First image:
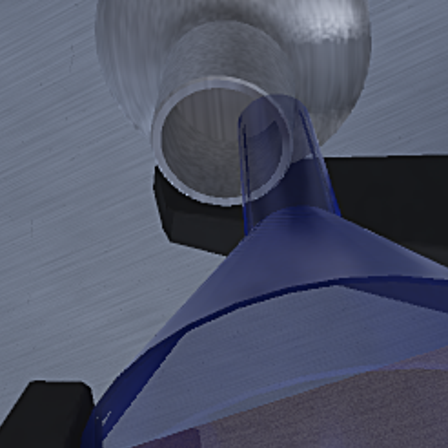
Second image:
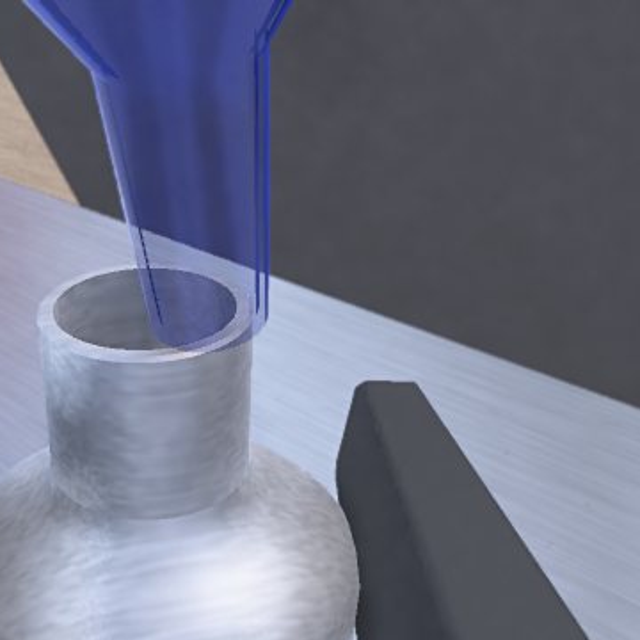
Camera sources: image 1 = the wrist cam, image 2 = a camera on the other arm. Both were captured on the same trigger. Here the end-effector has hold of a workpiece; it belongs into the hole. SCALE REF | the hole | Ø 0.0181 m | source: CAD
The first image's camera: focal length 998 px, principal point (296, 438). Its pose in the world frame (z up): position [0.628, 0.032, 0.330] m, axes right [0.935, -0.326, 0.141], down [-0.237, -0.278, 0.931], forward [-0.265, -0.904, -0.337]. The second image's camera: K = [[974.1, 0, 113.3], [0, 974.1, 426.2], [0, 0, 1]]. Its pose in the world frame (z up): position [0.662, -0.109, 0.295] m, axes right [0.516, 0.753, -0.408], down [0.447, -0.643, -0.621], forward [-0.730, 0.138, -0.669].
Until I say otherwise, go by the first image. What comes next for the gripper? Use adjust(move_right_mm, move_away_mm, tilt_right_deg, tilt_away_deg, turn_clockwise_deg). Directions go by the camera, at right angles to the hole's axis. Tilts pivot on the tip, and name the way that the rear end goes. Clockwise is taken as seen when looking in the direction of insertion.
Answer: adjust(-7.4, 5.3, -9, -7, 0)
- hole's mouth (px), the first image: (221, 145)
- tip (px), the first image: (274, 126)
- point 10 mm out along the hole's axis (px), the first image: (217, 182)
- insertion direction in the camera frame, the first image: [0.01, -0.72, 0.69]
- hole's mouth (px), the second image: (144, 305)
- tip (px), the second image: (209, 315)
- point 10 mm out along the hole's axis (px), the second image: (141, 207)
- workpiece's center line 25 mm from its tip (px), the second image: (177, 42)
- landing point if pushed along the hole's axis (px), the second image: (209, 337)
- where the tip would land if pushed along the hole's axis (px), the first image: (274, 118)
